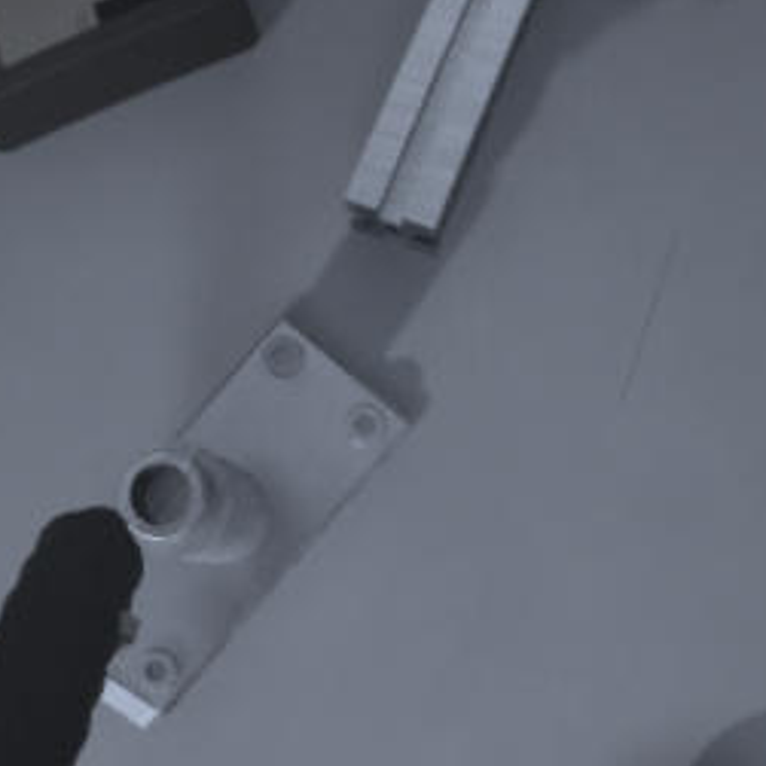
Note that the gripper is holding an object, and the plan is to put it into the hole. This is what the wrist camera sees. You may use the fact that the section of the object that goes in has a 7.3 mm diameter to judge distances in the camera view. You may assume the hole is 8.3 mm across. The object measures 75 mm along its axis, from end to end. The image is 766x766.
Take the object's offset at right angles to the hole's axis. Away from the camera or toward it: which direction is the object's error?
Away from the camera.

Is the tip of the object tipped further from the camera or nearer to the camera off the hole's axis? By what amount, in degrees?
12.1 degrees further

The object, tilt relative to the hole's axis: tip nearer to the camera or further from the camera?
Further

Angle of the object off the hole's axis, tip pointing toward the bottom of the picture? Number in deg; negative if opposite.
-29.4

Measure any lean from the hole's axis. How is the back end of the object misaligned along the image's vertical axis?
Tilted down

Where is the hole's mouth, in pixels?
[160, 493]

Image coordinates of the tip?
[102, 530]

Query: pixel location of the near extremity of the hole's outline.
[189, 500]

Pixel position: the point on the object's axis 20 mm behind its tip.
[62, 620]

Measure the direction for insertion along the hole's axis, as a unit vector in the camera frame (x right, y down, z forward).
[0.01, 0.00, 1.00]

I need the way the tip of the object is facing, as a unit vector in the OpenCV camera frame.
[-0.05, -0.52, 0.85]

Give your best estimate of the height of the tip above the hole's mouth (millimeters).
8.4

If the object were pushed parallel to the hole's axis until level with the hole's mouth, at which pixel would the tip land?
[122, 534]
